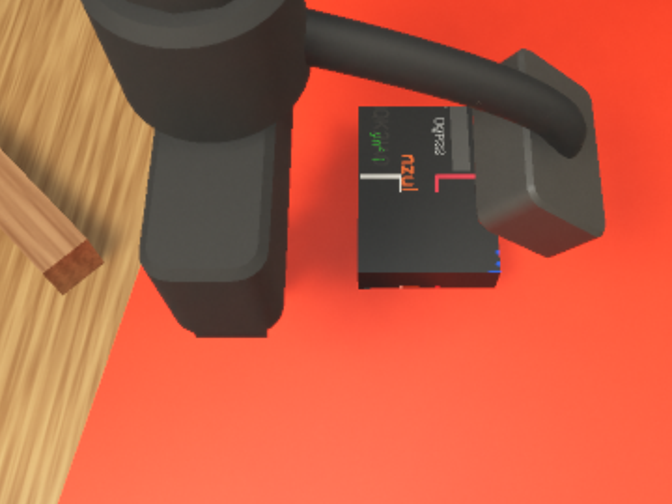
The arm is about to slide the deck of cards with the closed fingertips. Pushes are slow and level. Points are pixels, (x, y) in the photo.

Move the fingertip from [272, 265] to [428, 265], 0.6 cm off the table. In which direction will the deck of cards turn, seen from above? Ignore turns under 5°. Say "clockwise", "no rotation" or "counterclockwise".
counterclockwise
